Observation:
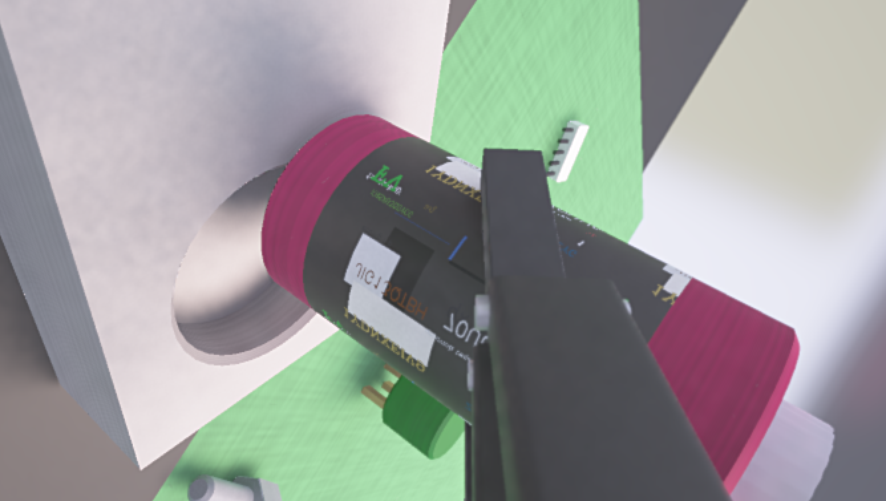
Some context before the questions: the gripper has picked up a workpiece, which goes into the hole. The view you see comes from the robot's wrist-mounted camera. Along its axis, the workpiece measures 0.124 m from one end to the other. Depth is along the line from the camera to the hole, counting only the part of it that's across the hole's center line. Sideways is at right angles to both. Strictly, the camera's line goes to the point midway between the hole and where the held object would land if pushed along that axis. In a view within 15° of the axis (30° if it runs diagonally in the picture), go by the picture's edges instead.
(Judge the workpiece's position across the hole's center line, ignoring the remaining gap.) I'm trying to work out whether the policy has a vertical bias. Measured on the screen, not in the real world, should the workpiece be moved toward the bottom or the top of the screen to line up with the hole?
Bottom
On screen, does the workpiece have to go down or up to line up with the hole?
Down
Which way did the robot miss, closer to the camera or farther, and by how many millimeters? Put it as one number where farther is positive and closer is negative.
+2.8 mm
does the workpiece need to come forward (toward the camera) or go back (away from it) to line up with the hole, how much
forward, 2.8 mm
